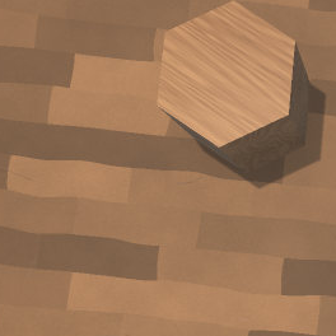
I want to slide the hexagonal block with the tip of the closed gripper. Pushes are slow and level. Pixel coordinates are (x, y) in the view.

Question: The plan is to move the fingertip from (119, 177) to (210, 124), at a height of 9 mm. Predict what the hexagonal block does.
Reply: It slides along with almost no turn.
